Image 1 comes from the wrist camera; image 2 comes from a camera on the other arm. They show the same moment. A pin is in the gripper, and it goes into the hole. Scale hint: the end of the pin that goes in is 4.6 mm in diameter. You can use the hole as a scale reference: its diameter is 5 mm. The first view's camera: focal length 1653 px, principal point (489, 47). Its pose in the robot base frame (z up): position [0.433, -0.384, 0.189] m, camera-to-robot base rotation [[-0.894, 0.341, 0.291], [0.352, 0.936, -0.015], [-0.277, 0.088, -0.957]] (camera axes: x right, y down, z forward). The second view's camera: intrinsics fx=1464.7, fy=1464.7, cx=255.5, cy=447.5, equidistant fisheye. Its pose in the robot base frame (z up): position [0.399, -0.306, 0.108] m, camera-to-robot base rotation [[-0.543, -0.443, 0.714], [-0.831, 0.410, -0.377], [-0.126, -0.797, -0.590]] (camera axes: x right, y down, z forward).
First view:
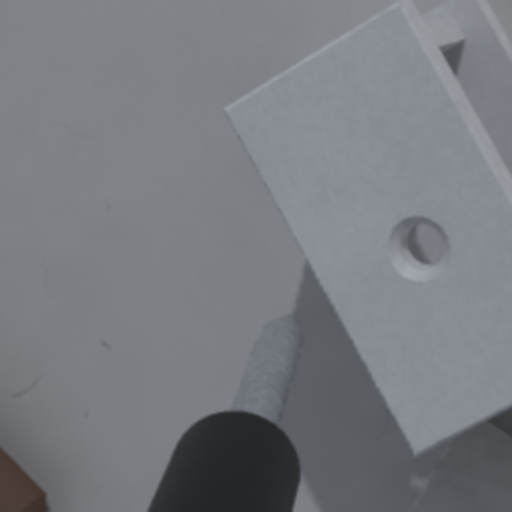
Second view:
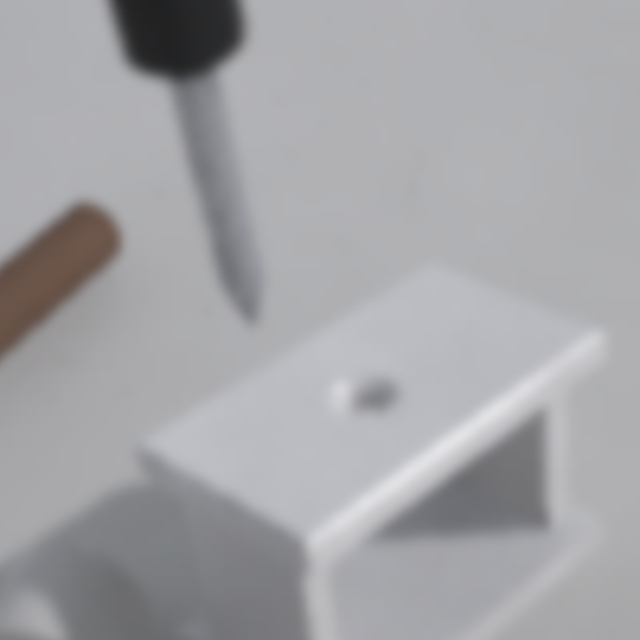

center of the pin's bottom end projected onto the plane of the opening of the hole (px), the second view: (255, 340)
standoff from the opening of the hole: 1.8 mm
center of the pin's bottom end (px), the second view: (253, 325)
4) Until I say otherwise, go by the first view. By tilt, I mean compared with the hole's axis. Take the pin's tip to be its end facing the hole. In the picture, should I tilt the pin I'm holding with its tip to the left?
No
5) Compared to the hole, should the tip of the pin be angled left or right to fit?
Right.
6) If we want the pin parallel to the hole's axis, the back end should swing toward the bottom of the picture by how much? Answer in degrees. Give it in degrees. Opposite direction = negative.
-5
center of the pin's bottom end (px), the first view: (289, 317)
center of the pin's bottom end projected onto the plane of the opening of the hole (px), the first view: (295, 312)
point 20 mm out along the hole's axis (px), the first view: (349, 293)
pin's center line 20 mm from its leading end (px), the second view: (219, 185)
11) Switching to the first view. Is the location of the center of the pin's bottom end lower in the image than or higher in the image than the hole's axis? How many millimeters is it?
7.8 mm lower
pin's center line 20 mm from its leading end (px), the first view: (263, 390)
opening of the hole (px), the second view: (363, 395)
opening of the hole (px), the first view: (418, 248)
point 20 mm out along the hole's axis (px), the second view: (344, 211)
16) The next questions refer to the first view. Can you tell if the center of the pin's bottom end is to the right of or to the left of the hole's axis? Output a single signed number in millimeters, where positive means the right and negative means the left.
-13.9
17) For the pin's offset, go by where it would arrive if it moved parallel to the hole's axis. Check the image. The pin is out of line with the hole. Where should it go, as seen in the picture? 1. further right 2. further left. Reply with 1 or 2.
1
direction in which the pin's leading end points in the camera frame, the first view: [0.00, -0.18, 0.98]
